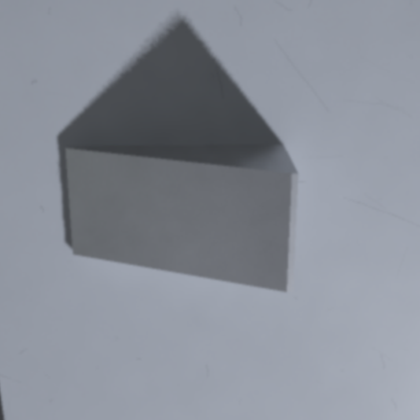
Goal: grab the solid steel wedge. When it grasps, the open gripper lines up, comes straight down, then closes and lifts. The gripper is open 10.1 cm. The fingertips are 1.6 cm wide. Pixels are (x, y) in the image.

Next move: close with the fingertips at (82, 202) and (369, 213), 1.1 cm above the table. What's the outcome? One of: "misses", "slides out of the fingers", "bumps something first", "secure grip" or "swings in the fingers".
slides out of the fingers
